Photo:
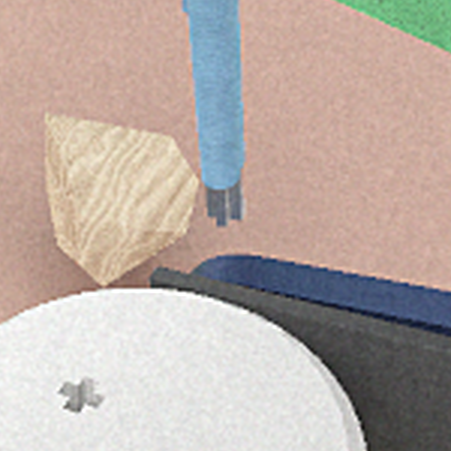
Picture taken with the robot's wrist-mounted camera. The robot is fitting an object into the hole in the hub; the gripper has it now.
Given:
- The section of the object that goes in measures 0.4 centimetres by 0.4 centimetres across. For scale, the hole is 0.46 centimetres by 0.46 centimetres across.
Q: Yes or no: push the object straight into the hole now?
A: No. Tilt the object's upper end 5° right and 3° to the near side, pivoting on its tip. Roll it 11° clockwise, as seen from its upper end. Shift the object 15.1 mm left and 25.5 mm to the near side. Then slide it straight in.

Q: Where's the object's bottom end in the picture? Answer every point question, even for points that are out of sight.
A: (226, 215)

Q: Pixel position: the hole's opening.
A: (81, 394)

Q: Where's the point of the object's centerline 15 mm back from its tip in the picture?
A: (219, 106)

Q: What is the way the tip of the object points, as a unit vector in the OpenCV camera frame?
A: [0.10, 0.69, 0.72]

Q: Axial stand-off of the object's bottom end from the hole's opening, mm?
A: 0.3 mm

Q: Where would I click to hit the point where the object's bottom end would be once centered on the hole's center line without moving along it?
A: (81, 392)

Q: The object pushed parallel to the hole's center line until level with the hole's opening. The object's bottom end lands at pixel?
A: (226, 217)
